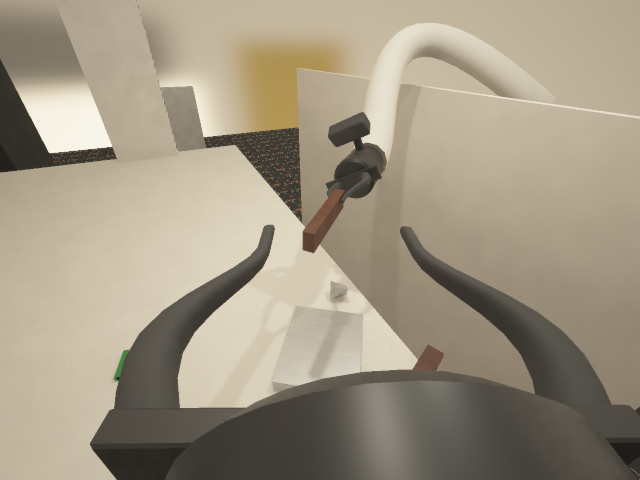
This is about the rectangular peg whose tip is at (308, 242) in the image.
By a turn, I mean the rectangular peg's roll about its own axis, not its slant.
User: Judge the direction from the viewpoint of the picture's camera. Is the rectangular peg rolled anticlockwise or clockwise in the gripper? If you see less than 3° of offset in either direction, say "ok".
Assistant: Clockwise
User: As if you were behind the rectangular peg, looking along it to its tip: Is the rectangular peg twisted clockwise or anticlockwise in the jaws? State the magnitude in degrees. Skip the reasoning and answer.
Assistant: 31° anticlockwise
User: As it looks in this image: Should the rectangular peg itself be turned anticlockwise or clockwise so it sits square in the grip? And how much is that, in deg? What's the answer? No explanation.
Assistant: 31° anticlockwise
